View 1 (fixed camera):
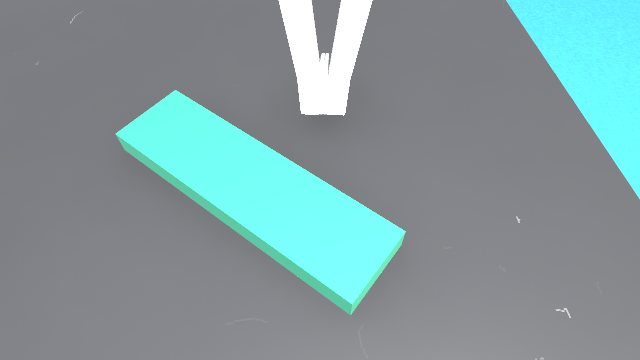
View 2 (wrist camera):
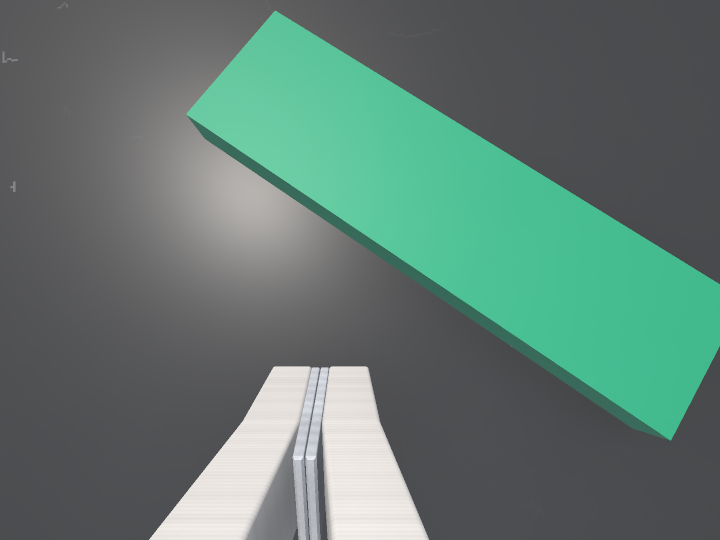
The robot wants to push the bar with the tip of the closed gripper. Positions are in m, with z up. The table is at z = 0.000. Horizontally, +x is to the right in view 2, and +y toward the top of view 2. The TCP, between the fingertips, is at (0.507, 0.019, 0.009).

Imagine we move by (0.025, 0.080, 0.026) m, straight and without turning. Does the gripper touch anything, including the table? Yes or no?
No

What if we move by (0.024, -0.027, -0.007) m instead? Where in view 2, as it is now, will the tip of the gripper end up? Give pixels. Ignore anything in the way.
(413, 506)
